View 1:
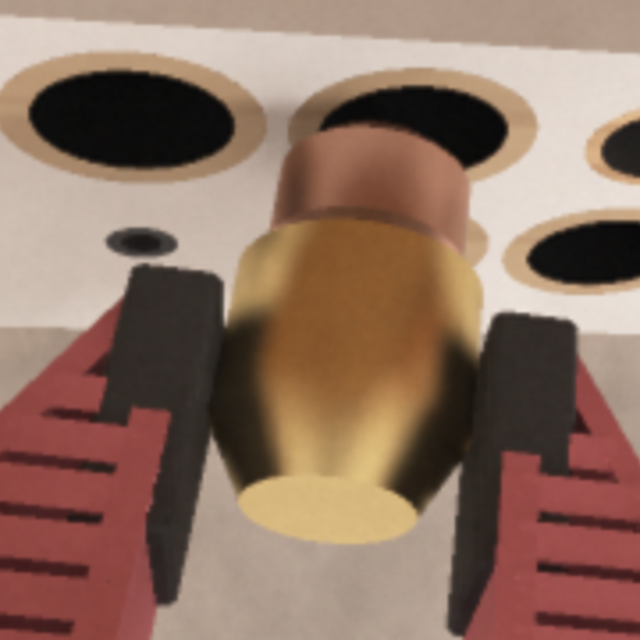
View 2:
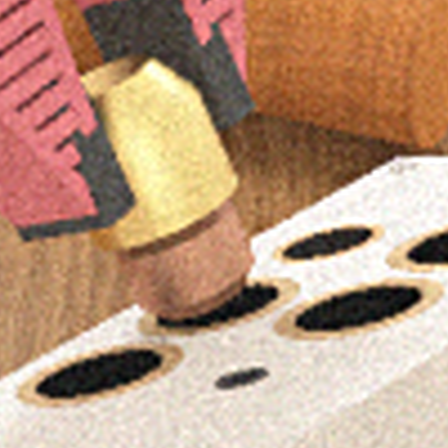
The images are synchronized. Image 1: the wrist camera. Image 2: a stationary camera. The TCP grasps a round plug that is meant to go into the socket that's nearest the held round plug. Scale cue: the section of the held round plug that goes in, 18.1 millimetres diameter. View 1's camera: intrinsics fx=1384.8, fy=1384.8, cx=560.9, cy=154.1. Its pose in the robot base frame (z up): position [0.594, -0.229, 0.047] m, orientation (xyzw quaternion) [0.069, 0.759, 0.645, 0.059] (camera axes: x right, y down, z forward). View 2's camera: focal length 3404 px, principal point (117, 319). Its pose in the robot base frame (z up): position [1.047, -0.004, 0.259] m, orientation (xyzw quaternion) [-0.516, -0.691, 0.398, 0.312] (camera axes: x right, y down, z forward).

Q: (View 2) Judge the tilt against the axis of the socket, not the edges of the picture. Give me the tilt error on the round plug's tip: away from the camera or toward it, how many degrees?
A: Away from the camera, 2.1°

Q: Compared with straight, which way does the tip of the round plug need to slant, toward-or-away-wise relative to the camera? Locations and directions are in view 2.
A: Toward the camera

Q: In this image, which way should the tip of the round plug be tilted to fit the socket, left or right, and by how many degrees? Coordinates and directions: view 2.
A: Left, 10.2 degrees

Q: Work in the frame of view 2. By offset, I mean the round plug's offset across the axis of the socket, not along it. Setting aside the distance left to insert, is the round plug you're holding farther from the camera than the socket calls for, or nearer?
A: Nearer

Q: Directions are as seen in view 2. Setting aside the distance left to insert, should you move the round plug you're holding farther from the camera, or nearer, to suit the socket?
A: Farther
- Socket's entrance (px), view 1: (414, 134)
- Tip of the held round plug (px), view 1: (379, 161)
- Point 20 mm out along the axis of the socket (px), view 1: (420, 327)
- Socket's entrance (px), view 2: (218, 306)
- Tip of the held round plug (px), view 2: (204, 297)
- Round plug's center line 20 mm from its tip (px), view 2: (148, 174)
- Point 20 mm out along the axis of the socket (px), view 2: (185, 174)
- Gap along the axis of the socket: 2.5 mm
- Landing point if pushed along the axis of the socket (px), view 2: (209, 314)
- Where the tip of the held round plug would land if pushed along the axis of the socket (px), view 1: (379, 138)
